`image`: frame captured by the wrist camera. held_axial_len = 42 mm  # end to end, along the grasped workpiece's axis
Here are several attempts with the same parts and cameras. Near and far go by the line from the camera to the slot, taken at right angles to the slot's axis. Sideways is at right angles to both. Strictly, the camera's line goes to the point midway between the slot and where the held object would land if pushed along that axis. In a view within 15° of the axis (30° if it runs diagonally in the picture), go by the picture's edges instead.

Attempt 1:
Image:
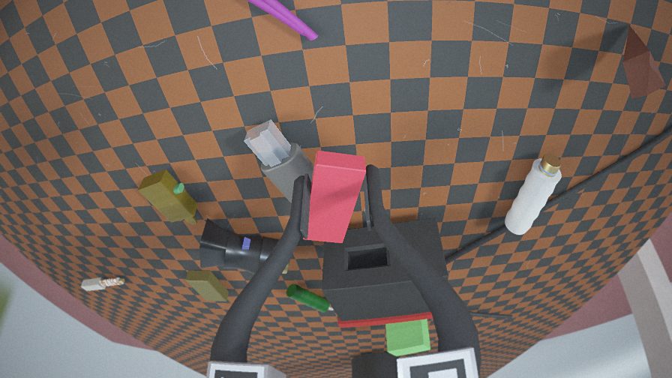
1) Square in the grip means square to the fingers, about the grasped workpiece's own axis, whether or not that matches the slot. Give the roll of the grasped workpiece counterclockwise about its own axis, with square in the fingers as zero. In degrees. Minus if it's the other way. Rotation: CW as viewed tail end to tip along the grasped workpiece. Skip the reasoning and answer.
0
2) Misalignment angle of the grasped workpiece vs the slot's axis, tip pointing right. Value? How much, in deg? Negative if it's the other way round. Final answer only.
-21
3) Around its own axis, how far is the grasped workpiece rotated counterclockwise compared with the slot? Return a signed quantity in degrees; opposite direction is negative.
1
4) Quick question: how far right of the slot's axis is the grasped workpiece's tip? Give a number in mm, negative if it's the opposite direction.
-14.8
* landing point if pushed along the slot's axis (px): [336, 263]
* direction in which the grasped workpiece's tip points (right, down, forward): [-0.17, 0.67, 0.72]

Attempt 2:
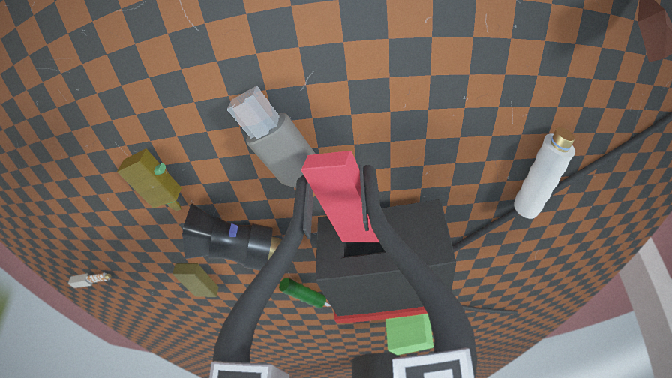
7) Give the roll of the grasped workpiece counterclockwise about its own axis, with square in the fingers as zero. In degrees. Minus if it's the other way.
-15
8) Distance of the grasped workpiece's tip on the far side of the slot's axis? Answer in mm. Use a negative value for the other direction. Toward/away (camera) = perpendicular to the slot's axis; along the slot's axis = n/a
-0.5
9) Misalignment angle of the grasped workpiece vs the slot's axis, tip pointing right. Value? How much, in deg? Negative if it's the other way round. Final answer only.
7
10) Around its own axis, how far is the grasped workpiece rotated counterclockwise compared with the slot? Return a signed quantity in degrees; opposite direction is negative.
-15
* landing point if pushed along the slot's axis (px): [364, 243]
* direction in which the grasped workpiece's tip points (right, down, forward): [0.34, 0.68, 0.65]

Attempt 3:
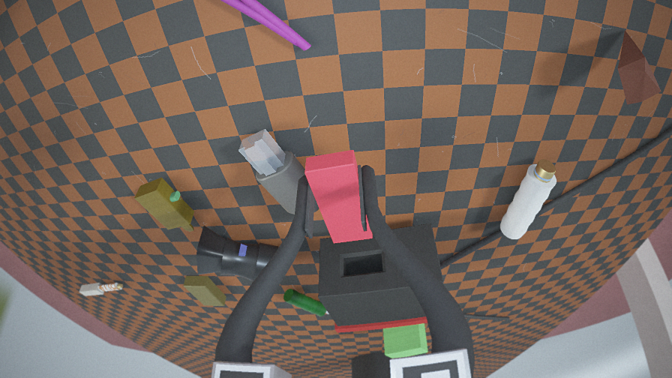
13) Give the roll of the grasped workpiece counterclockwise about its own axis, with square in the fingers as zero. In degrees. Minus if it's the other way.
0
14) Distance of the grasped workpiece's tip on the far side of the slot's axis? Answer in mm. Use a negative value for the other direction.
0.0
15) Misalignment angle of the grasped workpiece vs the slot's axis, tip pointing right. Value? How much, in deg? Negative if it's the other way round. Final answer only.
0
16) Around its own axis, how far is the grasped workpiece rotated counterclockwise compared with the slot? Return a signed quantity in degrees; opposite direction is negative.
0
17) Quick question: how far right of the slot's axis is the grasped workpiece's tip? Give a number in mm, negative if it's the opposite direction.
0.0
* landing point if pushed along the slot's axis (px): [362, 263]
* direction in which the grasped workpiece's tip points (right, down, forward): [0.22, 0.66, 0.71]

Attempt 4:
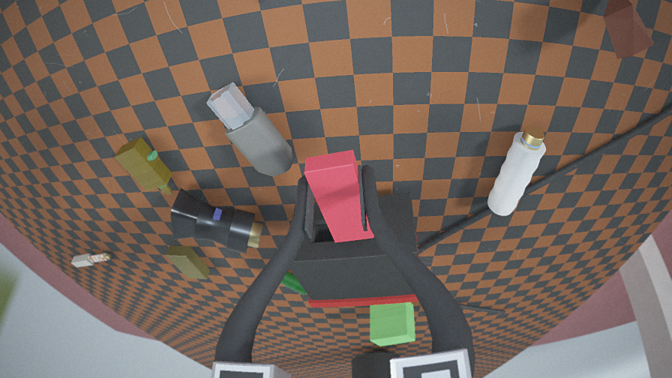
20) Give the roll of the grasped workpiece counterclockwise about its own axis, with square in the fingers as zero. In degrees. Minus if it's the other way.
-1
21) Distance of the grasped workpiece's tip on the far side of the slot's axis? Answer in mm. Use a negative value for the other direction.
-10.8
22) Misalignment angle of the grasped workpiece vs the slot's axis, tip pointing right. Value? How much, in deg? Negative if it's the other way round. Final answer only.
1
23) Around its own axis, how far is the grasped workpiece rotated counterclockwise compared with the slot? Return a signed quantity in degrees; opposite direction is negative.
2
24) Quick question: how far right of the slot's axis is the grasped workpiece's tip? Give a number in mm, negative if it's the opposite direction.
7.8
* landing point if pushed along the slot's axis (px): [357, 242]
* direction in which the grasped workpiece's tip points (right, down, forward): [0.24, 0.66, 0.71]

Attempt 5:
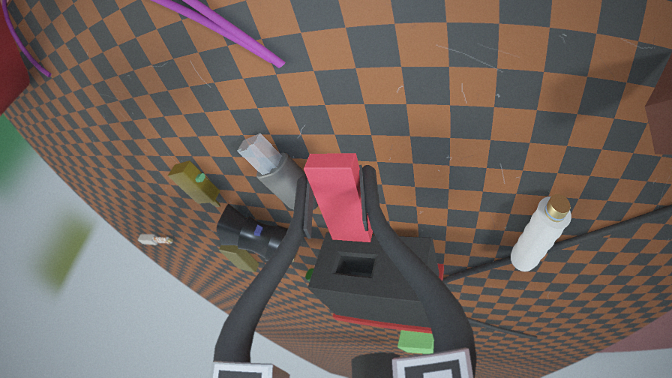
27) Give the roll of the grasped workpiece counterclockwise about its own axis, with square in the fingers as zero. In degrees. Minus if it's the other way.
-14
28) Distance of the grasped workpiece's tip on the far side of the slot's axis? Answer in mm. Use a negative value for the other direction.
-4.8
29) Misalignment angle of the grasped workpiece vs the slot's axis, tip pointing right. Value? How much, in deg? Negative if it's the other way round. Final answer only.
-7
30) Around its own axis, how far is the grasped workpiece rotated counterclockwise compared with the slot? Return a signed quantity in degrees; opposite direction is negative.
3
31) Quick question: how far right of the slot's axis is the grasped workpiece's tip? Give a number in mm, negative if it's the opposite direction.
6.7
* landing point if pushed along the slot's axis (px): [370, 264]
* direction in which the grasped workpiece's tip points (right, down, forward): [0.22, 0.66, 0.71]

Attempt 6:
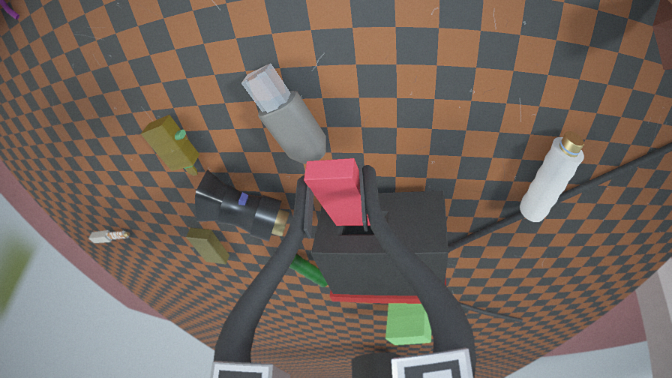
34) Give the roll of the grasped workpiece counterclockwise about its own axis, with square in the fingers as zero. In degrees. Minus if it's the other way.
-9
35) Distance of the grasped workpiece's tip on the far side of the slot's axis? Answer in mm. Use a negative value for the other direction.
0.8
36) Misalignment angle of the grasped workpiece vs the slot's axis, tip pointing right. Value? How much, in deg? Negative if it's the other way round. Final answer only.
5
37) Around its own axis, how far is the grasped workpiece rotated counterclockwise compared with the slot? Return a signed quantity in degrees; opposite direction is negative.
0
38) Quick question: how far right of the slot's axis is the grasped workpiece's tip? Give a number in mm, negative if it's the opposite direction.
-2.7
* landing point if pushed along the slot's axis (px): [357, 223]
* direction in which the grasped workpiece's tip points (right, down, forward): [0.26, 0.45, 0.86]

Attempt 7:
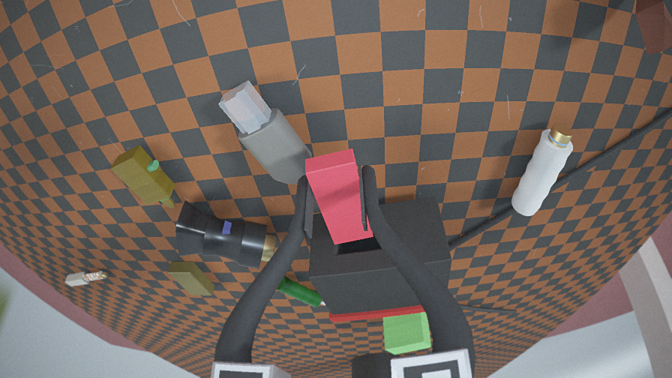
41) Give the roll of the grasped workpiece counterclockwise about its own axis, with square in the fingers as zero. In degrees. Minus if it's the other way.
5
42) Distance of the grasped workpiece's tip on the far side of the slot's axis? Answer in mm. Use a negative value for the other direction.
1.6
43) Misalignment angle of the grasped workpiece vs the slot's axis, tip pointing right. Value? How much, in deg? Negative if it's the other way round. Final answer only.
0
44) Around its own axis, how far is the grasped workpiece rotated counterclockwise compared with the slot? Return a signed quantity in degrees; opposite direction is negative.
5
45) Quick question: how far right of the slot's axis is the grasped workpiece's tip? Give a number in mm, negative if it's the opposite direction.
-1.7
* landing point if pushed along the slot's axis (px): [354, 237]
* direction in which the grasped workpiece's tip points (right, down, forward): [0.22, 0.66, 0.71]
